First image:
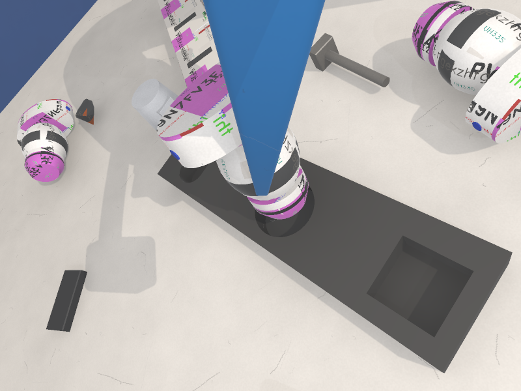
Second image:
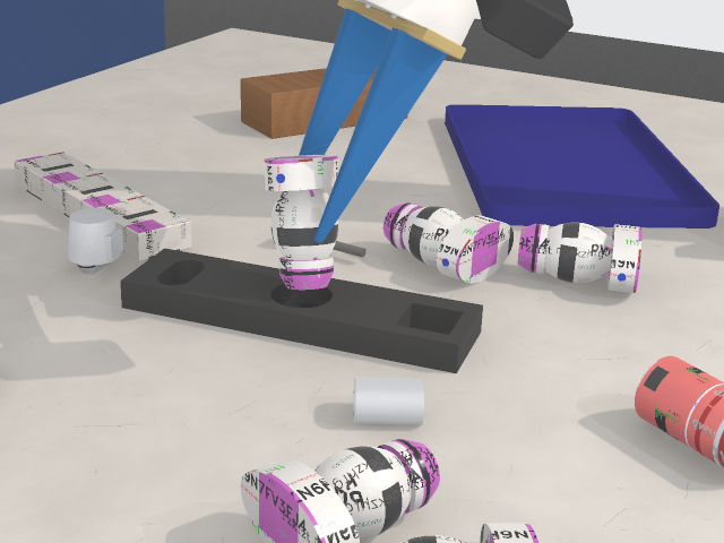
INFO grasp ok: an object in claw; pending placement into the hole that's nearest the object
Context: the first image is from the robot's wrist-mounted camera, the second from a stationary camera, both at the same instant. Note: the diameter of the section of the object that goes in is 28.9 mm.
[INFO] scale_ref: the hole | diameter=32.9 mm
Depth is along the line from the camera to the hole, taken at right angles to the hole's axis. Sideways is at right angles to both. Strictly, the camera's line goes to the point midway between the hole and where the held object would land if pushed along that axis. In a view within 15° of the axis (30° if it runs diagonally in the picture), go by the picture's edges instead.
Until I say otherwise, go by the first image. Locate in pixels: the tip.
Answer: [285, 201]
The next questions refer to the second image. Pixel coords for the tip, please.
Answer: [307, 286]
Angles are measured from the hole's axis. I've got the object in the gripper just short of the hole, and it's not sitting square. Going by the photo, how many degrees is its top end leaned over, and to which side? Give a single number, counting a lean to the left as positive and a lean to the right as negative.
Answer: 4°
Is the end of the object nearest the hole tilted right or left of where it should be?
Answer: right
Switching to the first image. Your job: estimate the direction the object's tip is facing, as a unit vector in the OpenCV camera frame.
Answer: [0.42, 0.64, 0.64]
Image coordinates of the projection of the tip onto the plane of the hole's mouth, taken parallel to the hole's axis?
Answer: [289, 205]
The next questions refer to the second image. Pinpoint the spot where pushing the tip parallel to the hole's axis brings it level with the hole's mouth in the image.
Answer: [307, 294]
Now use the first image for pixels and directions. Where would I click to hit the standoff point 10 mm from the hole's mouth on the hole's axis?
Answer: [275, 198]
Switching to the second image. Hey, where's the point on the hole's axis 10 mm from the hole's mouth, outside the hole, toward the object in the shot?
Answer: [301, 277]
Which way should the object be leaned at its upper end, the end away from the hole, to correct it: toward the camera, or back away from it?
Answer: Toward the camera
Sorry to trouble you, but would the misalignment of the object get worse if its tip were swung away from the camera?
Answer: No
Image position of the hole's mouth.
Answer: [301, 294]
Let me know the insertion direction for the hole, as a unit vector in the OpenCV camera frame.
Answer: [-0.04, 0.91, 0.40]
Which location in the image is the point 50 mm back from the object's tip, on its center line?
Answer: [303, 193]
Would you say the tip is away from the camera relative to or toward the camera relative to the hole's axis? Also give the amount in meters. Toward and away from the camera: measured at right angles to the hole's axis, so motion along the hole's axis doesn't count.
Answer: away, 0.001 m
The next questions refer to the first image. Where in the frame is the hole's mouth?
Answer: [283, 206]
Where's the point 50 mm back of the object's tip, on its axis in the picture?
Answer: [240, 124]
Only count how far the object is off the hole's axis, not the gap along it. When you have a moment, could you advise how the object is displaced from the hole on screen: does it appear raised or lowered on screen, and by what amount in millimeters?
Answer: Raised, 2 mm
